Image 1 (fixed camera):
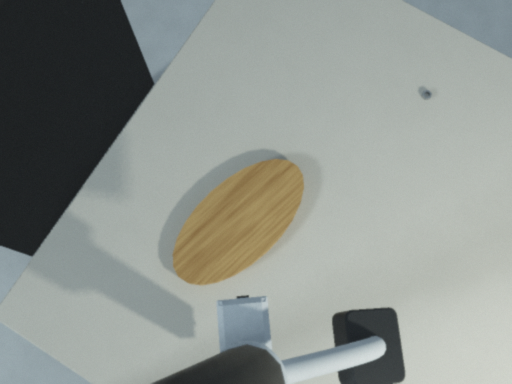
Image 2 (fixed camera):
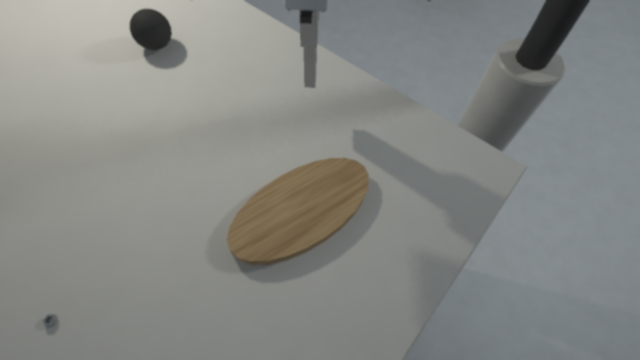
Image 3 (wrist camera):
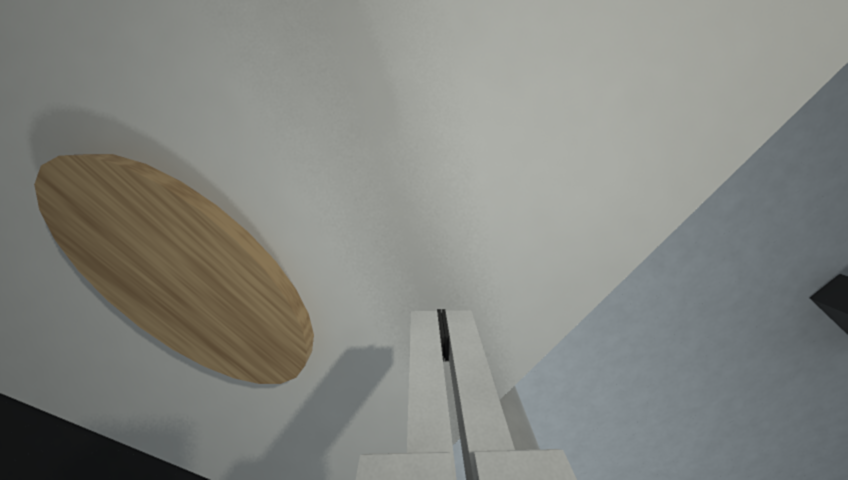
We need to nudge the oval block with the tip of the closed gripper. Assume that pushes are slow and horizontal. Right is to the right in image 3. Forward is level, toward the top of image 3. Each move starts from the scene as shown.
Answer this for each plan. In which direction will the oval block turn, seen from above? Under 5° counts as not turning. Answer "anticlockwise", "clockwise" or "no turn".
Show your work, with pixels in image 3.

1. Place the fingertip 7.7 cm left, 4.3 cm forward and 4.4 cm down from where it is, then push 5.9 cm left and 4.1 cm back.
Center of mass: [193, 280]
Path: [294, 207] to [202, 277]
Looking along the push, its line passes 0.2 cm left of the center of mass.
That leaves almost no lever to turn it.
Answer: no turn

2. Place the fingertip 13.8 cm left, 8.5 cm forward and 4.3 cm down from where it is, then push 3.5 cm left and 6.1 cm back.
Center of mass: [193, 280]
Path: [155, 123] to [122, 242]
Looking along the push, its line passes 4.0 cm right of the center of mass.
Pushing on the right turns it counterclockwise.
Answer: anticlockwise

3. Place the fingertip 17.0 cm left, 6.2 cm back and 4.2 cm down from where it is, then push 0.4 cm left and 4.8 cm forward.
Center of mass: [193, 280]
Path: [169, 368] to [140, 302]
Looking along the push, its line passes 3.3 cm left of the center of mass.
Pushing on the left turns it clockwise.
Answer: clockwise

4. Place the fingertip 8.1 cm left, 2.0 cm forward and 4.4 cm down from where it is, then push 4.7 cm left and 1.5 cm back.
Center of mass: [193, 280]
Path: [291, 246] to [212, 272]
Looking along the push, its line passes 0.1 cm right of the center of mass.
That leaves almost no lever to turn it.
Answer: no turn
